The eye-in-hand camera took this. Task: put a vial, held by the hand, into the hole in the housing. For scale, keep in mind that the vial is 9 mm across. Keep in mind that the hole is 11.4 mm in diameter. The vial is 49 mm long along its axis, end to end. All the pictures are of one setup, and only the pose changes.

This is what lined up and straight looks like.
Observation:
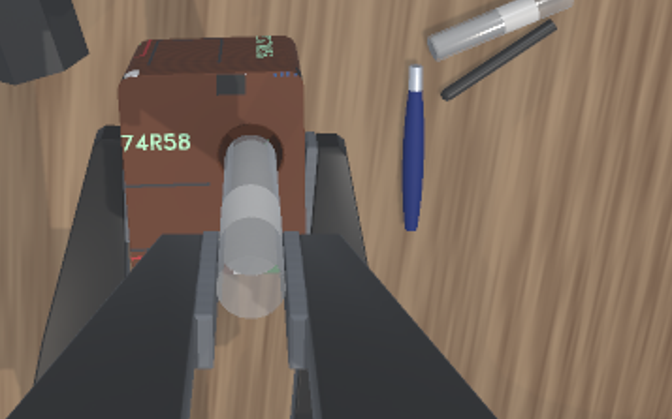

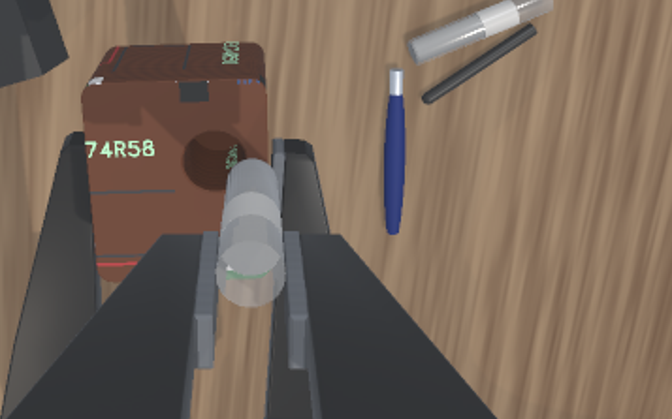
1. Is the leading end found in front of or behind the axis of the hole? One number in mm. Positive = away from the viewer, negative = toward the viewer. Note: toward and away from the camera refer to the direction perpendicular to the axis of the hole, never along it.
3.2
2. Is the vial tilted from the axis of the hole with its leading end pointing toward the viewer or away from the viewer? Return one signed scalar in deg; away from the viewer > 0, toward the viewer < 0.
8
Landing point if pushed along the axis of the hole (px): (252, 180)
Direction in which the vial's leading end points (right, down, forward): [0.02, -0.20, 0.98]

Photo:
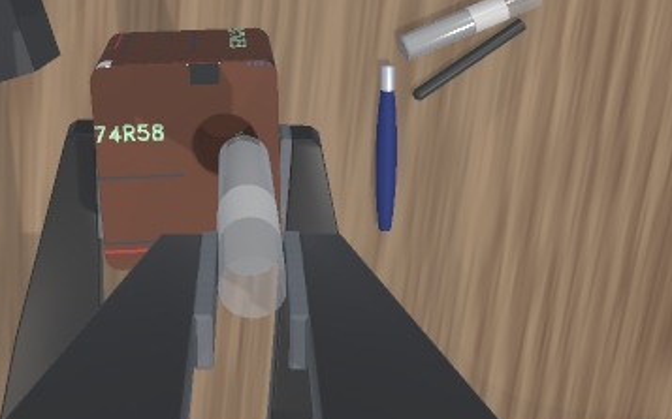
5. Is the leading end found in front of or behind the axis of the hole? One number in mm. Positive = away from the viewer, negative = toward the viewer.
2.3
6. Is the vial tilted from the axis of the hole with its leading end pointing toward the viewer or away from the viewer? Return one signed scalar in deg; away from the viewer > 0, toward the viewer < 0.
-1
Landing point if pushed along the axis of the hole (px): (243, 157)
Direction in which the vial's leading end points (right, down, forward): [-0.02, -0.33, 0.95]
